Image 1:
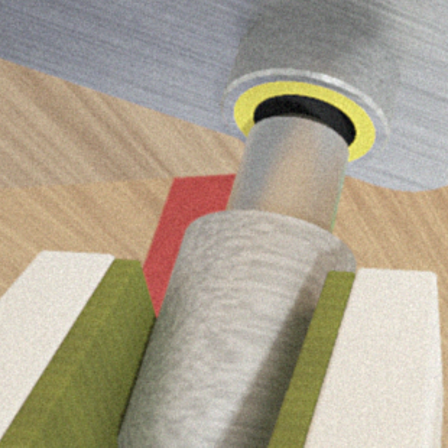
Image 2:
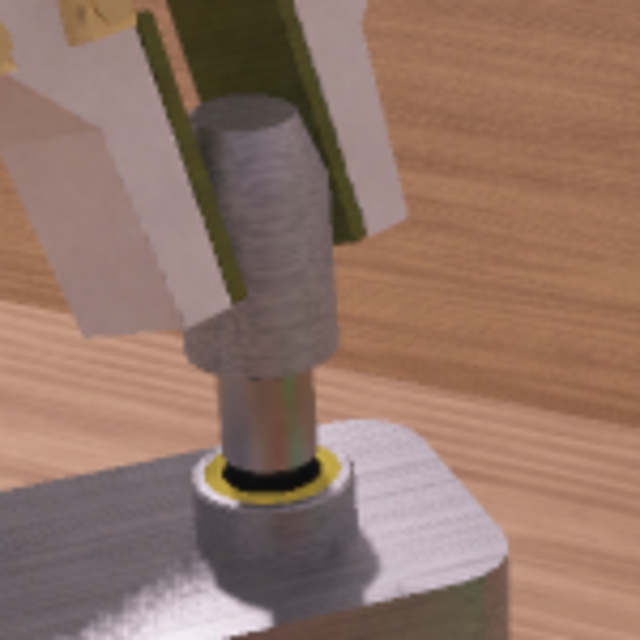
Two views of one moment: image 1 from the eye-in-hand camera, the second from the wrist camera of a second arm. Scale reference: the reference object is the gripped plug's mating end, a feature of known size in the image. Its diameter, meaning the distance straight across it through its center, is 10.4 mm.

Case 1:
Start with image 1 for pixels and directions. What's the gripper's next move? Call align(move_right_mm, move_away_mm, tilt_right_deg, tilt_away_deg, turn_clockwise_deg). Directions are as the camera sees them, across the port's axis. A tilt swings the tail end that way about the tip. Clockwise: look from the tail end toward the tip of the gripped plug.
align(0.1, -0.1, 0, 0, 0)
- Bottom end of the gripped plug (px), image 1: [302, 134]
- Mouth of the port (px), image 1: [305, 125]
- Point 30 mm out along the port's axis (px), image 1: [231, 409]
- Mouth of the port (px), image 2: [272, 470]
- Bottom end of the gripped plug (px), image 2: [271, 461]
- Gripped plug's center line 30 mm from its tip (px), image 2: [250, 204]
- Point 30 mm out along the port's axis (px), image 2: [251, 214]
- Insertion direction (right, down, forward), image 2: [0.00, 0.86, 0.52]
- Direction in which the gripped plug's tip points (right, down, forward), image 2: [0.00, 0.86, 0.52]
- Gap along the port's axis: 1.1 mm
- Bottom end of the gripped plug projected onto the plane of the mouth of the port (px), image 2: [272, 471]
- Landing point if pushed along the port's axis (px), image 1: [304, 125]
